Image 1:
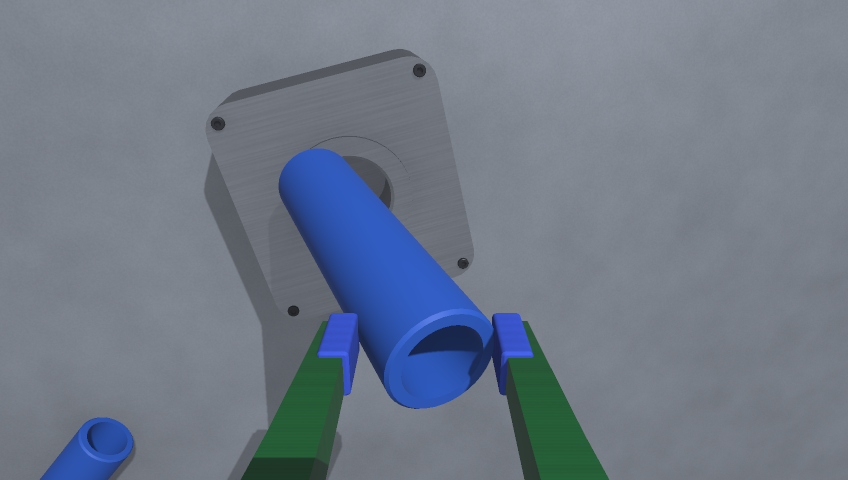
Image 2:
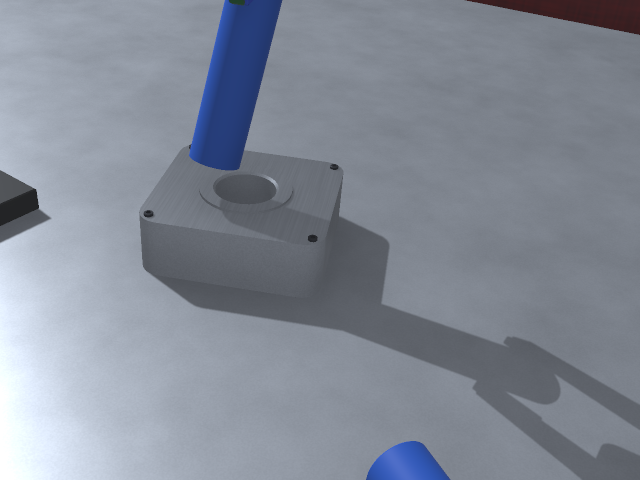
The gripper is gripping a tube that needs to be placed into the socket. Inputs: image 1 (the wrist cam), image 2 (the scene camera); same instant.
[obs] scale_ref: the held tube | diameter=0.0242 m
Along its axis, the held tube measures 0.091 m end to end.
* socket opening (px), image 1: (350, 198)
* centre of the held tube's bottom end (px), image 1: (316, 184)
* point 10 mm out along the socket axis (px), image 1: (351, 208)
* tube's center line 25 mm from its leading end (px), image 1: (339, 216)
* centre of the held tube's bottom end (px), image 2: (214, 160)
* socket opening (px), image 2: (246, 187)
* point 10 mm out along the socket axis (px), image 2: (246, 169)
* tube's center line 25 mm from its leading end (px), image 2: (226, 109)
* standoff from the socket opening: 16 mm
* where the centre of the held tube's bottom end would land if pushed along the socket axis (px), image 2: (214, 191)
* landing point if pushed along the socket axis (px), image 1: (317, 169)
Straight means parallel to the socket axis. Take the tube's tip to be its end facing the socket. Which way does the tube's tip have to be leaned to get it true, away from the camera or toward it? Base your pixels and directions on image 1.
Away
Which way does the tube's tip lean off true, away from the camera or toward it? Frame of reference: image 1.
Toward
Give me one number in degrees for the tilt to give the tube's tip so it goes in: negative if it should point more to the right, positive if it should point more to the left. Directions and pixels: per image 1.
-17°
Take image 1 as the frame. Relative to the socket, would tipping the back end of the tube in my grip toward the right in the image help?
No
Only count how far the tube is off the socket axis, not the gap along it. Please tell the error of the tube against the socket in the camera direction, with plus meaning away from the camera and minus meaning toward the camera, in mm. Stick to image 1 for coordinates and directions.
-11 mm
